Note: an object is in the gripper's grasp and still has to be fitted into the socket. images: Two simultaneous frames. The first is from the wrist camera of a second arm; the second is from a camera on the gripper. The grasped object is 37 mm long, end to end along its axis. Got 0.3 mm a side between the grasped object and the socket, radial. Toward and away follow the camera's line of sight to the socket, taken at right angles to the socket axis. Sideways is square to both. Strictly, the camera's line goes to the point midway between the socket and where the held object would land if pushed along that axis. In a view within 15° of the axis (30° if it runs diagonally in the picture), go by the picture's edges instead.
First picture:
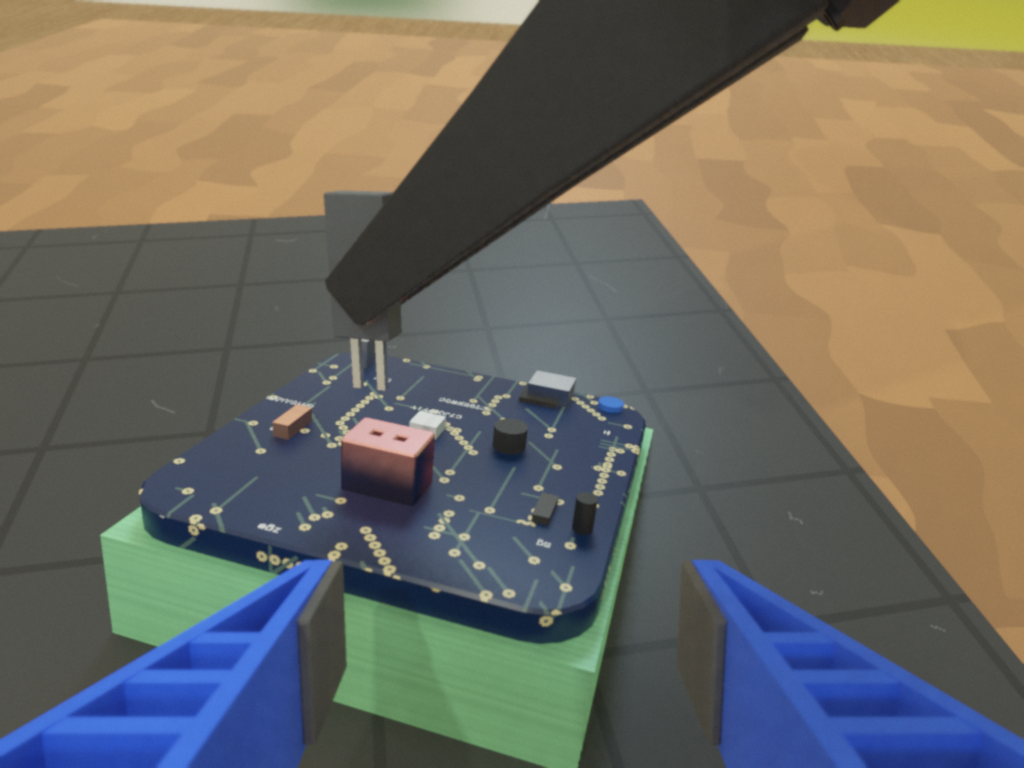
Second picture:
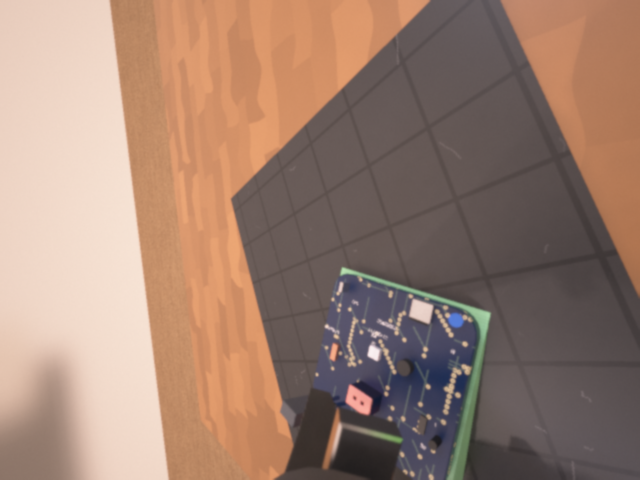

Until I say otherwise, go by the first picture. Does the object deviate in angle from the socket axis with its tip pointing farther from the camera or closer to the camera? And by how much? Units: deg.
closer, 6 degrees

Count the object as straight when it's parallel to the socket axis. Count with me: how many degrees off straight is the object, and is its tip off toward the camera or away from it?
6 degrees, toward the camera.

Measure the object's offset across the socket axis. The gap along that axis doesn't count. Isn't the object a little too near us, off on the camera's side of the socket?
No

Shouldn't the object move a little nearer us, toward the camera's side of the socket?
Yes

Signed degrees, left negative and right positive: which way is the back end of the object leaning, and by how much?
-4°
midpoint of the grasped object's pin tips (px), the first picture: [370, 387]
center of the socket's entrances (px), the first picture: [389, 435]
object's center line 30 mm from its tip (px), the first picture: [362, 229]
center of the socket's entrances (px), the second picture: [358, 401]
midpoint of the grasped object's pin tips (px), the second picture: [342, 400]
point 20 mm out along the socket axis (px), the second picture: [334, 412]
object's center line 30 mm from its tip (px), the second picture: [298, 410]
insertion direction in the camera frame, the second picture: [0.68, 0.13, 0.72]
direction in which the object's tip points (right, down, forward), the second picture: [0.74, 0.20, 0.64]
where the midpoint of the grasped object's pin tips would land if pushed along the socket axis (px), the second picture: [352, 395]
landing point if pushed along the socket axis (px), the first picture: [370, 429]

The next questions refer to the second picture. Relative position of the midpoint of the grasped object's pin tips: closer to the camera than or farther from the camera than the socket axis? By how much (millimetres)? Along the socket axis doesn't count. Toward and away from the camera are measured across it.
farther, 2.5 mm

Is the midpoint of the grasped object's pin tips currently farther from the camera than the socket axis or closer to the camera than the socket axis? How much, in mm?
farther, 2.5 mm
